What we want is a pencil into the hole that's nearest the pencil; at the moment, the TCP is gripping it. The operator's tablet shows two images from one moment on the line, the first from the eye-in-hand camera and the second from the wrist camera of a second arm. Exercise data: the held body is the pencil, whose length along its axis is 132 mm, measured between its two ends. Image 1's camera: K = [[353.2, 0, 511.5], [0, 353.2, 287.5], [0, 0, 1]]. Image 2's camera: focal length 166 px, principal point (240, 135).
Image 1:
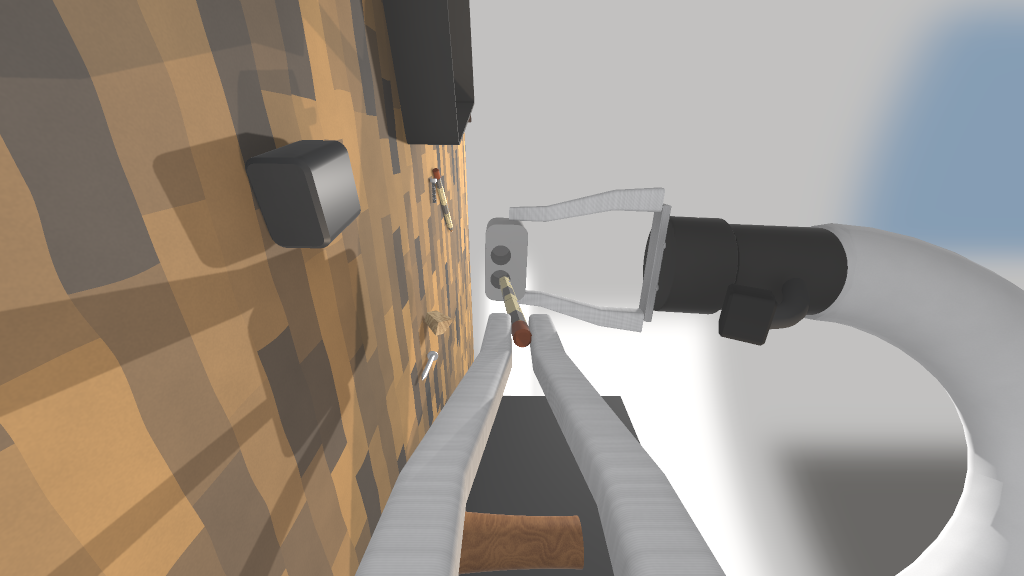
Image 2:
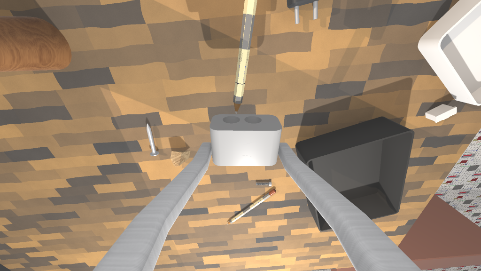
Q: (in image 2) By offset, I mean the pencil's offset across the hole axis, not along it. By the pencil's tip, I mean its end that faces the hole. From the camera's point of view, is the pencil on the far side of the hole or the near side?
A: The near side

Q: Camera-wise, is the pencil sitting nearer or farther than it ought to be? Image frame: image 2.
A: nearer

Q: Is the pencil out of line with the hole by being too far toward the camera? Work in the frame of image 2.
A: Yes

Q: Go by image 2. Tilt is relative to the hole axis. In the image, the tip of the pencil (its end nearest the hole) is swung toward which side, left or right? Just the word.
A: left

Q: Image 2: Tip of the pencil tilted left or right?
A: Left

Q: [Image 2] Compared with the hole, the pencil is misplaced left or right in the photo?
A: Right

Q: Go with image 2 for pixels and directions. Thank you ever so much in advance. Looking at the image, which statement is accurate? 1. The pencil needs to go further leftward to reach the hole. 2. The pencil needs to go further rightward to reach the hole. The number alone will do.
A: 1

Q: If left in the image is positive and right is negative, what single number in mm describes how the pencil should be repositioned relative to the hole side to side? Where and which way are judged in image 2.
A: +4.1 mm

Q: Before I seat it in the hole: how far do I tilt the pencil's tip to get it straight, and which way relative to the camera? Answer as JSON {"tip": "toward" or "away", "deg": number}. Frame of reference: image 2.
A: {"tip": "toward", "deg": 3}
